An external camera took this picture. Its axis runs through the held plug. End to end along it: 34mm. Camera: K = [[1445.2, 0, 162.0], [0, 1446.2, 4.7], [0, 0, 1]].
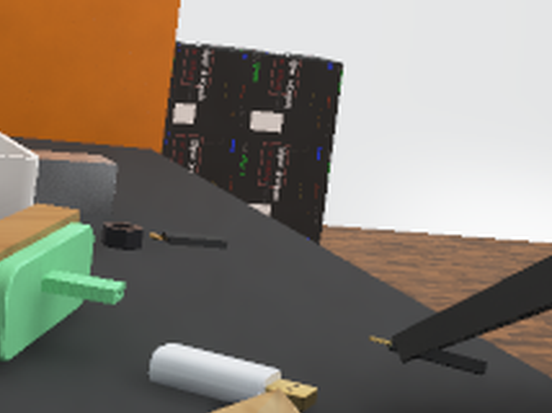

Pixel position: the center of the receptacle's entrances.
[119, 293]
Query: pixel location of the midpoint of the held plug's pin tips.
[369, 337]
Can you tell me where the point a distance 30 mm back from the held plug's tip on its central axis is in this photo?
[470, 365]
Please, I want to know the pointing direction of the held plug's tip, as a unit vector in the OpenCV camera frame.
[-0.96, -0.23, 0.16]
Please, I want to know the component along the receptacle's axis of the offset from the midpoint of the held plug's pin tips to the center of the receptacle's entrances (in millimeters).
76.3 mm
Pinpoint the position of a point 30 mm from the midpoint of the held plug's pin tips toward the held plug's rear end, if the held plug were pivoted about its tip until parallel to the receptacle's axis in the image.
[472, 356]
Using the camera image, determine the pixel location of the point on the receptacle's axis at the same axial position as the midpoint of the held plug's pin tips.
[369, 338]
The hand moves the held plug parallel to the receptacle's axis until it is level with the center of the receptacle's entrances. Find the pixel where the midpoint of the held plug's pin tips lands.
[119, 293]
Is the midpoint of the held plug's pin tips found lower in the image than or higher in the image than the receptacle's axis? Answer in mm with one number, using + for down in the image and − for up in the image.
-0.1
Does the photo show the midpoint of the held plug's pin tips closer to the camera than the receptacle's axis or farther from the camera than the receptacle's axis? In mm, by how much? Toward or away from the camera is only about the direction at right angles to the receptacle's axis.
Hard to tell from this view: somewhere between 9.0 mm closer and 7.0 mm farther. A closer look or another angle would help.
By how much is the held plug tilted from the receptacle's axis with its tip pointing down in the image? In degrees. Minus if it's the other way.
-5
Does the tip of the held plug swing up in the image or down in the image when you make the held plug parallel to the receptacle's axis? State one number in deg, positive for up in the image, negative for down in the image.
-5
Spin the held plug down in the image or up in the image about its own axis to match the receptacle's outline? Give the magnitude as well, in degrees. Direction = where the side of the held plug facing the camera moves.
Hard to tell from this view: probably between 14° up and 28° down. A closer look or another angle would help.
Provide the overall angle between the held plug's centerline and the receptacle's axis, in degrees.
6°
